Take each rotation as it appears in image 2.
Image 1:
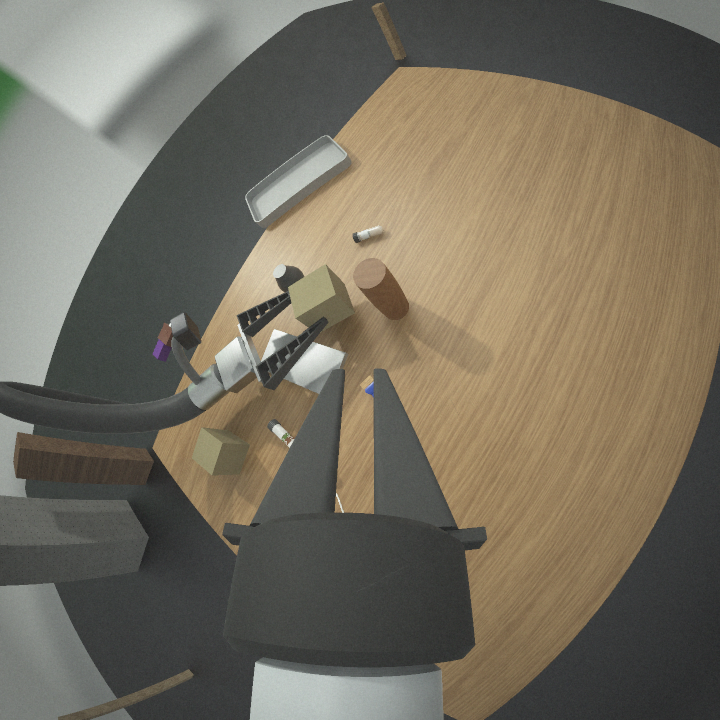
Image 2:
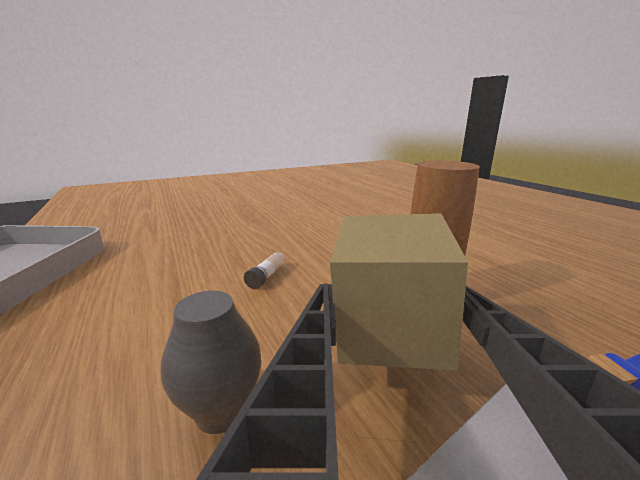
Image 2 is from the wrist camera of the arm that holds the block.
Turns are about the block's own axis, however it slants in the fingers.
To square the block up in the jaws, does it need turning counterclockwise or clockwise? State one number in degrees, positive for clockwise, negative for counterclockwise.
4.8
